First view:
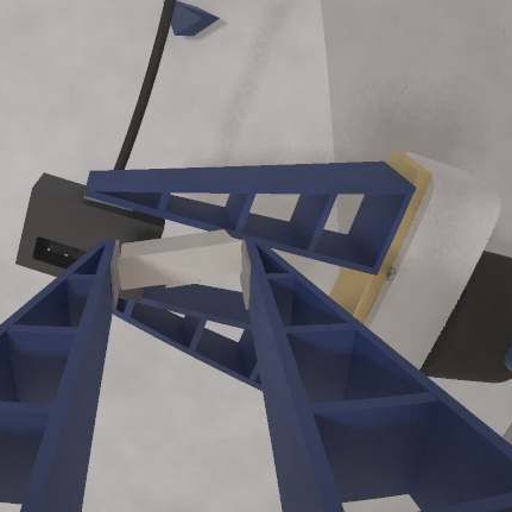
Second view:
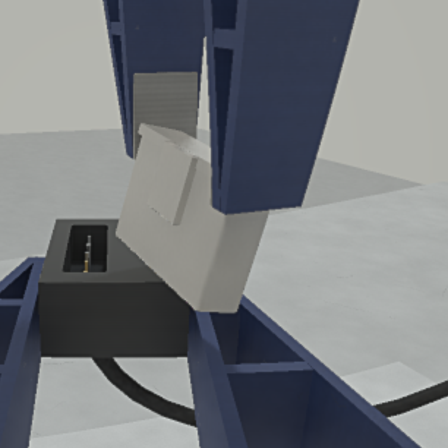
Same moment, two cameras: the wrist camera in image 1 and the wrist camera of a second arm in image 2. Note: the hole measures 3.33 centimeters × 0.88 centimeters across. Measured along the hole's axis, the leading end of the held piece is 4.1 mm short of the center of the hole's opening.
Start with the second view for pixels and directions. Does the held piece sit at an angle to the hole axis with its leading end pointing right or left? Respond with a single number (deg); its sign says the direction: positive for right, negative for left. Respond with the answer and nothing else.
-15
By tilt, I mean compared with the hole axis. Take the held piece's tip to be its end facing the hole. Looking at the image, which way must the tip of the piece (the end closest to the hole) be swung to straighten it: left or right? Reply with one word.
right
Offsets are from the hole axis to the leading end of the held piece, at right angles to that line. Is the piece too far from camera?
No
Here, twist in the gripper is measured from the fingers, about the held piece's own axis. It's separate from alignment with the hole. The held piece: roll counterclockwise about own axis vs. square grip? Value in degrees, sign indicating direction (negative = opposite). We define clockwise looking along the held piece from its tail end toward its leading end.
7
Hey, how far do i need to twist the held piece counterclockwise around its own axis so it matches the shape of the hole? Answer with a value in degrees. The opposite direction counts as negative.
-24
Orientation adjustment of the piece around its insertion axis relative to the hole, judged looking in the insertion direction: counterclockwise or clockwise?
clockwise
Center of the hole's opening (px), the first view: (82, 262)
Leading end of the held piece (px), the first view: (175, 249)
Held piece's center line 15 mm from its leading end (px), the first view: (178, 260)
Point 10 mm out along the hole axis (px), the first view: (77, 276)
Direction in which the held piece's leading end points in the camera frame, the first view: [-0.08, -0.05, 1.00]
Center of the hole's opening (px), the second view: (87, 246)
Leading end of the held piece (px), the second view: (170, 270)
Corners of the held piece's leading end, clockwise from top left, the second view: (113, 234), (150, 237), (238, 313), (196, 312)
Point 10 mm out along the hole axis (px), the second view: (86, 201)
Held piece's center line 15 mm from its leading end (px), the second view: (193, 193)
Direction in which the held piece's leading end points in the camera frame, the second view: [-0.25, 0.95, 0.20]
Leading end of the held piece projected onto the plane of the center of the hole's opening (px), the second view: (170, 292)
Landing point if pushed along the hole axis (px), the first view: (175, 244)
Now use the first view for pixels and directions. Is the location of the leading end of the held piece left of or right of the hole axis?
Right
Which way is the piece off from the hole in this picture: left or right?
right
